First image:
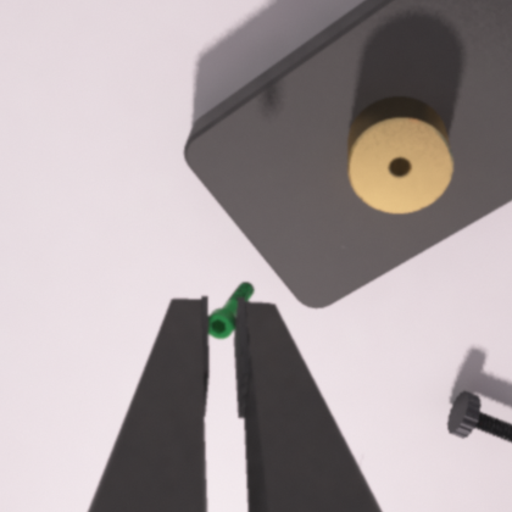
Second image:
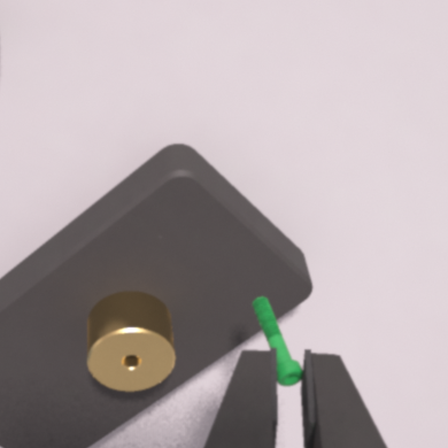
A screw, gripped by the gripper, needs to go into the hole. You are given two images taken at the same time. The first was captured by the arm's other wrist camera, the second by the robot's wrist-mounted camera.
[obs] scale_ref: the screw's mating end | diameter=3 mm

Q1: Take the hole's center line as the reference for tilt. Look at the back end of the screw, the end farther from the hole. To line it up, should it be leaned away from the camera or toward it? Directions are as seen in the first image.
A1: Away
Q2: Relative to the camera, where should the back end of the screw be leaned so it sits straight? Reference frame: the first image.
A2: Away from the camera
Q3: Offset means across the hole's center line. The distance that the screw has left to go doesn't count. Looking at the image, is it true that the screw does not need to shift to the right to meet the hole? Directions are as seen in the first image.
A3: No
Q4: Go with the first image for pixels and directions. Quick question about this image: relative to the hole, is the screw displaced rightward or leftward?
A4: It's displaced leftward.
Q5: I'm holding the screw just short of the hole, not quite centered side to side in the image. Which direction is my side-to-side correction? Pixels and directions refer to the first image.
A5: Rightward.
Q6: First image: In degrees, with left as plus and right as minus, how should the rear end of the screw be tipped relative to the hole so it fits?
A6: -10°
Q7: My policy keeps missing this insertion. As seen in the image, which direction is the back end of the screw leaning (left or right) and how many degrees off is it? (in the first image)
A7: Left, 10 degrees
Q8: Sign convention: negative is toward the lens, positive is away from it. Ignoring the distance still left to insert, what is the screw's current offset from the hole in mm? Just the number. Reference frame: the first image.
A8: 20.3
